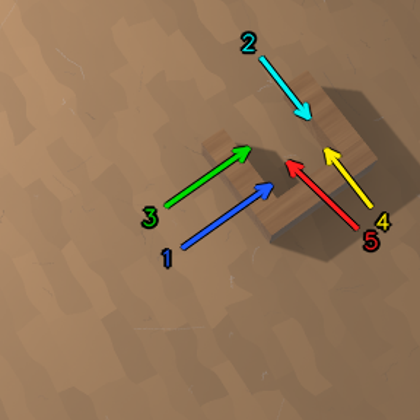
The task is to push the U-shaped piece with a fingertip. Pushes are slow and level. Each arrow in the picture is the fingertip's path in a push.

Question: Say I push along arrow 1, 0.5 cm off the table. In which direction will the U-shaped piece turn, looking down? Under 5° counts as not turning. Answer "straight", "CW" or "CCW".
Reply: straight
